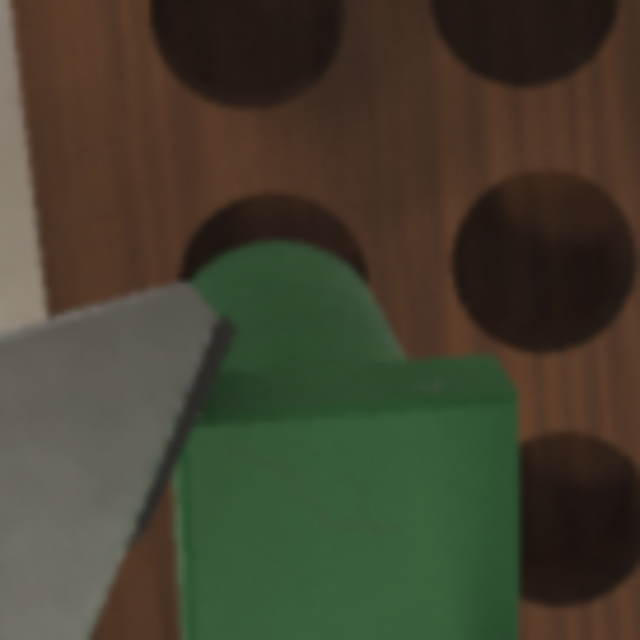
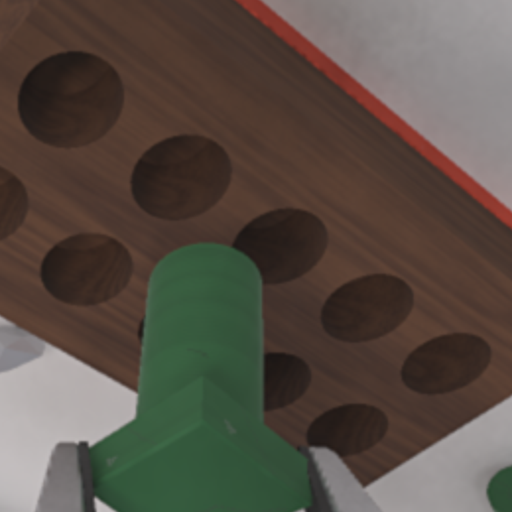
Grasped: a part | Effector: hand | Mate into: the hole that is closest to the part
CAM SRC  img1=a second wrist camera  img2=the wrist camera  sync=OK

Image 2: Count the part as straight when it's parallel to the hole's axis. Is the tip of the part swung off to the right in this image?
Yes.
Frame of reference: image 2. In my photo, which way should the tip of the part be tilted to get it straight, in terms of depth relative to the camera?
Toward the camera
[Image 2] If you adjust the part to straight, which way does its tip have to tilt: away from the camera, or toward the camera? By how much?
Toward the camera, 3 degrees
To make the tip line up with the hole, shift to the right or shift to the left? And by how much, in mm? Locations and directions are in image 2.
0.0 mm
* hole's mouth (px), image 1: (274, 286)
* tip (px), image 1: (275, 346)
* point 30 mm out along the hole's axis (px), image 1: (275, 351)
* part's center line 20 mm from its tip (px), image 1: (310, 440)
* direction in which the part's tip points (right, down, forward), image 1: [-0.22, -0.31, 0.92]
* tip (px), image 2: (204, 288)
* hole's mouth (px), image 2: (180, 178)
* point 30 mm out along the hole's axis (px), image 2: (206, 298)
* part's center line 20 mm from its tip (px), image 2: (200, 382)
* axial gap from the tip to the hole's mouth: 27.9 mm
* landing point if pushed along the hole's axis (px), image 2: (180, 178)
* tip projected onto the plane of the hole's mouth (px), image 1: (274, 286)
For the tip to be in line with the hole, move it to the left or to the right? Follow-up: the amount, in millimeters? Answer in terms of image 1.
0.0 mm
